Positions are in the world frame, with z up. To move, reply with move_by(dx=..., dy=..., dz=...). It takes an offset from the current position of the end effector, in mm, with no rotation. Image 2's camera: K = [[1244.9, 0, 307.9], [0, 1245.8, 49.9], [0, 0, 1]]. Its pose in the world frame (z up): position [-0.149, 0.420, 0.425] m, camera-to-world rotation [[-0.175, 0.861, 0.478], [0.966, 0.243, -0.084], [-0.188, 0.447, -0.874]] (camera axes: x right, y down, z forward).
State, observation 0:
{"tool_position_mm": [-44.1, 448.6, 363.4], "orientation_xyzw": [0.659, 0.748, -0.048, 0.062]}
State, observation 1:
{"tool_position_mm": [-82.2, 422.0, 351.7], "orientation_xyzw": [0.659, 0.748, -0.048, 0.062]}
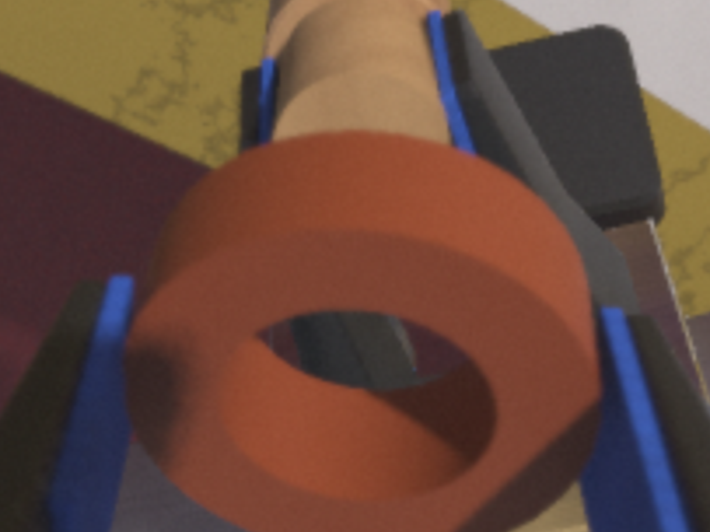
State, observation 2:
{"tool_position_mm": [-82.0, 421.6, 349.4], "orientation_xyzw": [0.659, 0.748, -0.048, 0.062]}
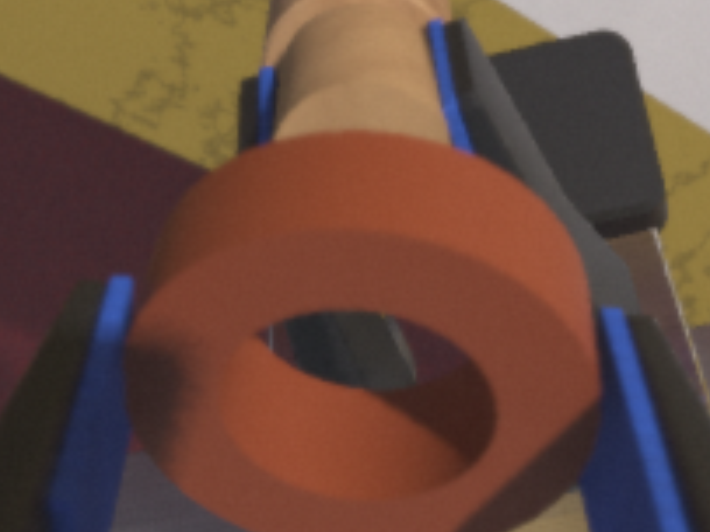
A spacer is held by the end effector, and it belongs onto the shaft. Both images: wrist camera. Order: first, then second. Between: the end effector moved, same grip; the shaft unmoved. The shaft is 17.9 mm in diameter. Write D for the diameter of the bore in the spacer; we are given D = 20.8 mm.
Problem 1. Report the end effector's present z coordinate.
349.4 mm
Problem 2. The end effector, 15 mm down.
move_by(dx=0.0, dy=0.0, dz=-15.0)
